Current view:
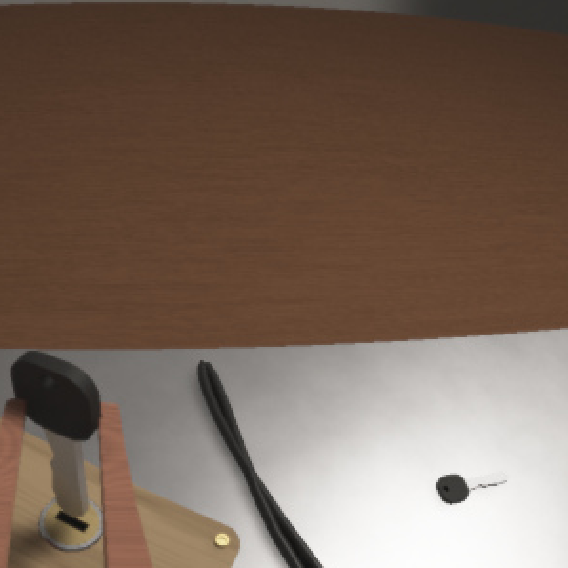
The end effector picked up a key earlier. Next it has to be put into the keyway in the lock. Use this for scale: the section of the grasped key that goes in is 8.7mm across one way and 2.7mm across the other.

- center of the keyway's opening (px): (71, 521)
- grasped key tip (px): (72, 511)
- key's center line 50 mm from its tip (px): (52, 377)
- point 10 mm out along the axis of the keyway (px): (73, 502)
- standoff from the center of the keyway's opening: 5.3 mm
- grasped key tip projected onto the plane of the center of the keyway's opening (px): (71, 521)

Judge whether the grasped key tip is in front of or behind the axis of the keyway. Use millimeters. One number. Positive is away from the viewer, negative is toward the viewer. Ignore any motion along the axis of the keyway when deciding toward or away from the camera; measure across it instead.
0.0

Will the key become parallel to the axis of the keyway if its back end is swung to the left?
no

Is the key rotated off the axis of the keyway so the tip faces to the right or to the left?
right

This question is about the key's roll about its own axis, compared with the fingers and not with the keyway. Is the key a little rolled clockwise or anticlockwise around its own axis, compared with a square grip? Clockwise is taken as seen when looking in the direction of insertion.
clockwise

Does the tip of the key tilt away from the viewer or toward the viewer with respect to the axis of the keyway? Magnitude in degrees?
toward, 4 deg

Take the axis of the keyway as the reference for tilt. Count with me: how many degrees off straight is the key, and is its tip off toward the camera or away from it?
4 degrees, toward the camera.
